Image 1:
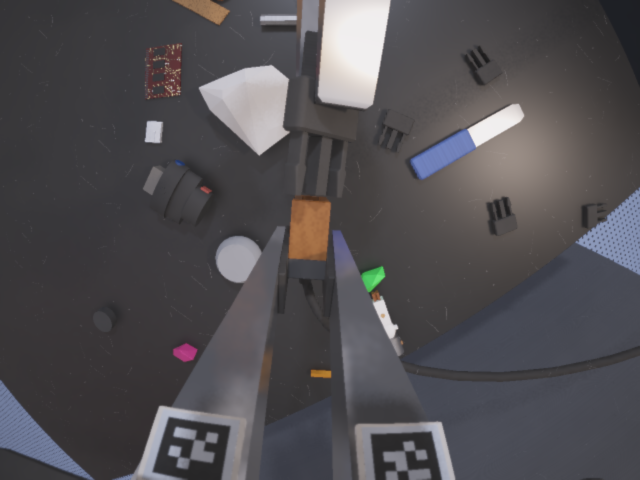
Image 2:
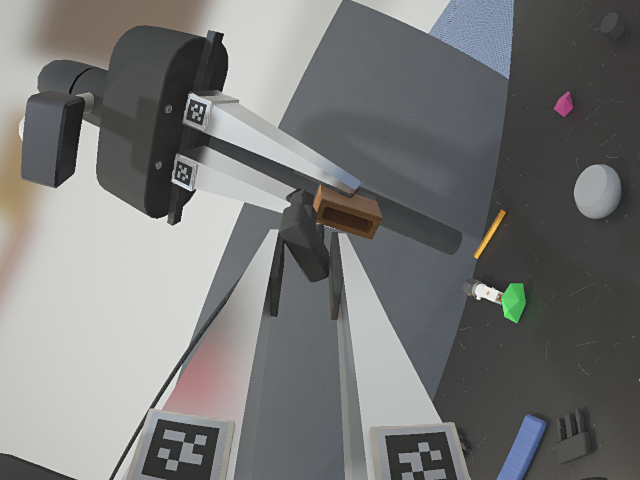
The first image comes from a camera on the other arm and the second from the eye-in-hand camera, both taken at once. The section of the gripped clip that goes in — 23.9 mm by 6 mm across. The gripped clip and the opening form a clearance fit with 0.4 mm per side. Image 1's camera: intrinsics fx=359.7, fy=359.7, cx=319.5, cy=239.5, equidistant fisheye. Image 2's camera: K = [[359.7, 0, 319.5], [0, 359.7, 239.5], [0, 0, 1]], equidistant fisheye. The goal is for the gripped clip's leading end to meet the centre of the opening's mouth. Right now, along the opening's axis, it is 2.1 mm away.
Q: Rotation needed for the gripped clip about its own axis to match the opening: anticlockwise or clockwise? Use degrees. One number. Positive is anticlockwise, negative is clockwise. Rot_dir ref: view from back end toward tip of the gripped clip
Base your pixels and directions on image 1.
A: 46
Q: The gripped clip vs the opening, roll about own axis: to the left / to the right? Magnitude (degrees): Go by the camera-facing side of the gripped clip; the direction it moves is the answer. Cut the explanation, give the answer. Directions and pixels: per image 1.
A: 46° left
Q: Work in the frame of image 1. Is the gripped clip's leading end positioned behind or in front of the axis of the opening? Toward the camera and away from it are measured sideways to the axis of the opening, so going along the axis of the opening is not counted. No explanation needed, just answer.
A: In front
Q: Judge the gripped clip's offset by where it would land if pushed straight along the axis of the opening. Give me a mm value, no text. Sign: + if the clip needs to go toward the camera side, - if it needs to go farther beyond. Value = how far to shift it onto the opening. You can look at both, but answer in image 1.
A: -19
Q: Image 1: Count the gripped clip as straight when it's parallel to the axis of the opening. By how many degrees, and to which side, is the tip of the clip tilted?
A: 2° to the left
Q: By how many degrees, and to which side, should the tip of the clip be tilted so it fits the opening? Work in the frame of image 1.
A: 2° to the right
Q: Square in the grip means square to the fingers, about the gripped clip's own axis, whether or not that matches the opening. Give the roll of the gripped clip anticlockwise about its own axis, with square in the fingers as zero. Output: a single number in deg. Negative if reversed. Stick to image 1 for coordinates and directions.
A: 29
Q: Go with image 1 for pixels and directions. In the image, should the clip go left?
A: Yes
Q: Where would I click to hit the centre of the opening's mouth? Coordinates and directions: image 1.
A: x=311, y=197
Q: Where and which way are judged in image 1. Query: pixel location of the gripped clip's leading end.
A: x=313, y=195
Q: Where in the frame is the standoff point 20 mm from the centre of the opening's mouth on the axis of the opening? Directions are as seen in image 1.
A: x=315, y=145
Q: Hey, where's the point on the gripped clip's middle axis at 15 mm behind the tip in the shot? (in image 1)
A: x=319, y=150
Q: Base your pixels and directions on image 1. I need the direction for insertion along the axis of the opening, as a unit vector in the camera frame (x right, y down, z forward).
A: [-0.08, 0.98, 0.17]
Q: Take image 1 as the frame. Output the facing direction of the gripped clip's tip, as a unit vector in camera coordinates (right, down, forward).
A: [-0.12, 0.98, 0.18]
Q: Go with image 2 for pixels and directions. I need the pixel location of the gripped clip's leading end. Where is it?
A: x=308, y=210
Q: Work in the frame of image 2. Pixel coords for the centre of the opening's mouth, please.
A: x=347, y=220
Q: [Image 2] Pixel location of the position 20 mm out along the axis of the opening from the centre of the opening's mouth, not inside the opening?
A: x=350, y=240
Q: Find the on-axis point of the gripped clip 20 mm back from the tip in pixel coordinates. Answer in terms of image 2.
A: x=306, y=232
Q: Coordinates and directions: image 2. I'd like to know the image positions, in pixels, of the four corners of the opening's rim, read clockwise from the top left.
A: x=325, y=205, x=374, y=221, x=368, y=233, x=320, y=218
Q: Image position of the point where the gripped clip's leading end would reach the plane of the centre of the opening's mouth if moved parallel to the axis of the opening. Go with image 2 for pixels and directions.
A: x=308, y=209
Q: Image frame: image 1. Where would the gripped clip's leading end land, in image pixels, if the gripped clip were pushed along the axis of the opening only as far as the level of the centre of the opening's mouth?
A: x=313, y=201
